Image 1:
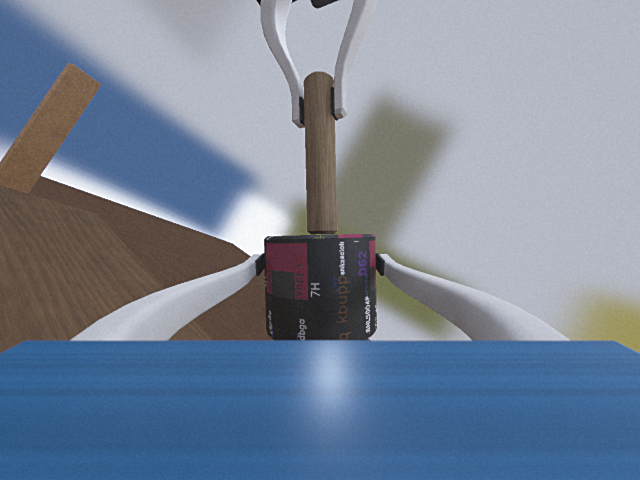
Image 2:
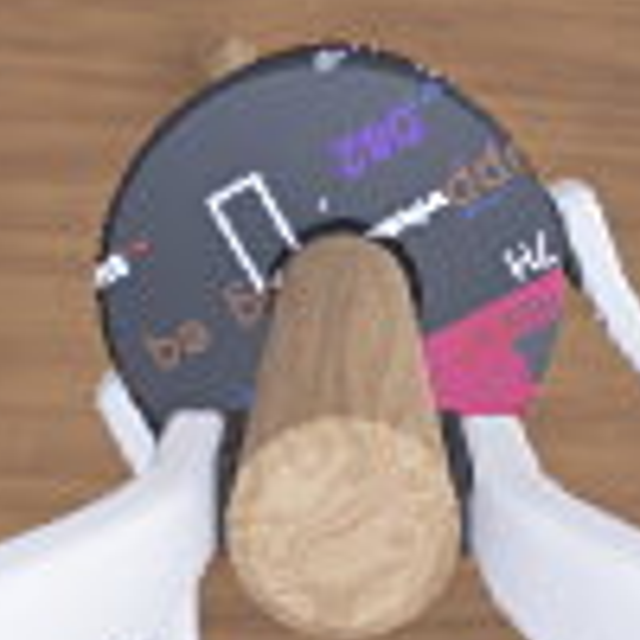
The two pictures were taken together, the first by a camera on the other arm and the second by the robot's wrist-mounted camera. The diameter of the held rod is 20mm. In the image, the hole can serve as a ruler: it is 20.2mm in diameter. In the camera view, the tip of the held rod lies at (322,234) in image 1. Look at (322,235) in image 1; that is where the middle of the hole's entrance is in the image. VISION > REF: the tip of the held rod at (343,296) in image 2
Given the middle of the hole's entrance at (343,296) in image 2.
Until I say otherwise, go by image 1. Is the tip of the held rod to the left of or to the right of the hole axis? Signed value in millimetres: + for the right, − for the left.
0.0
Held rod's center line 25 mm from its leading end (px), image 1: (321,196)
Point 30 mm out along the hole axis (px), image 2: (343,341)
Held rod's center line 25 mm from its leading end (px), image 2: (343,333)
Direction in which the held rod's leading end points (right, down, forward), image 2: [0.06, -0.22, 0.97]
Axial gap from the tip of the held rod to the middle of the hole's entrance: 0.7 mm
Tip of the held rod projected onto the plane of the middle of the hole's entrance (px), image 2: (343,296)
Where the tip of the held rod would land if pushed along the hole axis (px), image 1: (322,235)
